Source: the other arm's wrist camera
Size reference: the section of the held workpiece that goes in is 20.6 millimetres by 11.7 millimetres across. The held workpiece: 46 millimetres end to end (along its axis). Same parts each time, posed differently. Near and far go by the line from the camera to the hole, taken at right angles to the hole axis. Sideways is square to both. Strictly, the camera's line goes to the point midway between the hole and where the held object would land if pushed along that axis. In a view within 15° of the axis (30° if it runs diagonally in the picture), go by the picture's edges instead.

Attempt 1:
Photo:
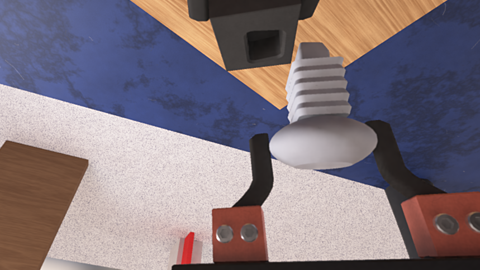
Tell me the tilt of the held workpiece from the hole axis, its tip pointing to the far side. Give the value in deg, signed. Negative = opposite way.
1
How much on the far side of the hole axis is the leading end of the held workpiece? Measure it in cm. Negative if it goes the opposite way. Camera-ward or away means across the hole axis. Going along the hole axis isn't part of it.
1.0
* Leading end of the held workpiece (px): (308, 52)
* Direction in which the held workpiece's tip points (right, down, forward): [0.00, -0.96, 0.29]

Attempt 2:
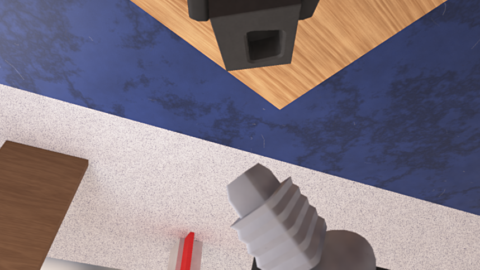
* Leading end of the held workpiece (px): (243, 173)
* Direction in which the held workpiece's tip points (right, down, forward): [-0.58, -0.77, 0.25]

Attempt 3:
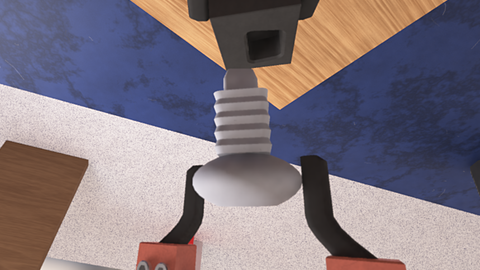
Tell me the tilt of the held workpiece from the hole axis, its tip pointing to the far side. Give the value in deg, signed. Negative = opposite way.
0
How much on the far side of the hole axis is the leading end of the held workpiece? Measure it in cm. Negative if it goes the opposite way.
-0.2
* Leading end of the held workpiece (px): (241, 77)
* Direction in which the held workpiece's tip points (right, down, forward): [-0.01, -0.96, 0.28]

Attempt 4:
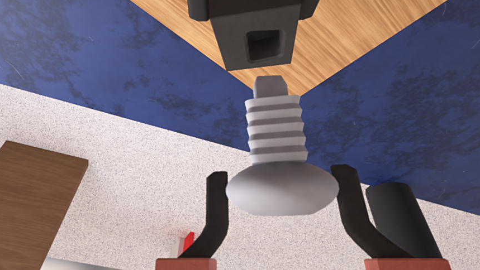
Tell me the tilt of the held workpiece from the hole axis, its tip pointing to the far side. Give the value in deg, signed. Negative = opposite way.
0
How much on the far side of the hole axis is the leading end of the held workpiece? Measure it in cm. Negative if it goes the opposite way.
0.0
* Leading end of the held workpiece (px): (268, 84)
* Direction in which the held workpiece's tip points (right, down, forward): [-0.04, -0.96, 0.29]

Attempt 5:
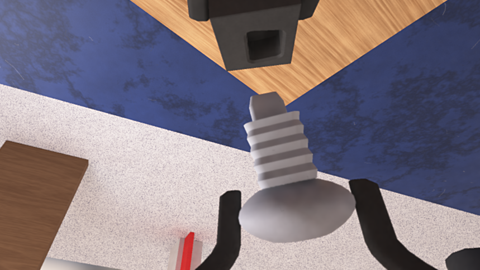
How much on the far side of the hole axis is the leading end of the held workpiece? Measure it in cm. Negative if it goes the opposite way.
-0.1
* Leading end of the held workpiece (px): (264, 100)
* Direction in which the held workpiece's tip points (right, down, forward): [-0.19, -0.93, 0.31]

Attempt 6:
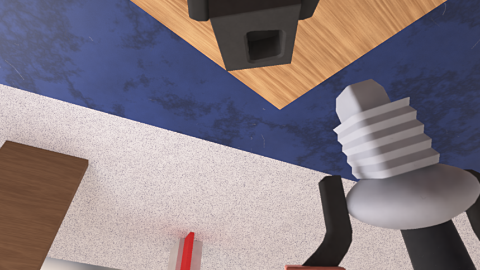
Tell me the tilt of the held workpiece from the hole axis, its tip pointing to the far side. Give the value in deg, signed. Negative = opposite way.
-6
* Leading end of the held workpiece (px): (353, 89)
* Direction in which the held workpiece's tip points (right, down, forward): [-0.28, -0.92, 0.26]
